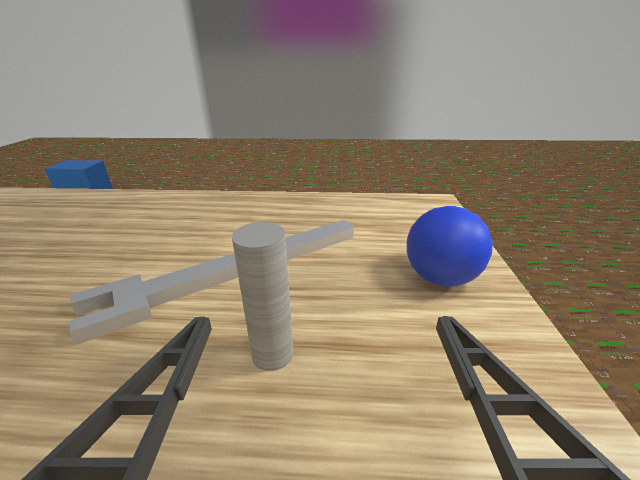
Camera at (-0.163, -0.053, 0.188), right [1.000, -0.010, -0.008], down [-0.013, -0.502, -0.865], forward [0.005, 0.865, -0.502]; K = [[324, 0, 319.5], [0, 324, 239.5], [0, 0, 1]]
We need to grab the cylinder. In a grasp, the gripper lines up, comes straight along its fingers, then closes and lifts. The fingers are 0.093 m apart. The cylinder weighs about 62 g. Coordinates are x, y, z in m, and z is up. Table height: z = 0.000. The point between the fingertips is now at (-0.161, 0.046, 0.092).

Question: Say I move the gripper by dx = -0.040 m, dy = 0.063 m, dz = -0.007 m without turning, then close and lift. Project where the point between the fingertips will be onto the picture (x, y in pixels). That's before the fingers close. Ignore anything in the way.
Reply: (254, 254)

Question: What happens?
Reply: It's held firmly, and lifts cleanly.
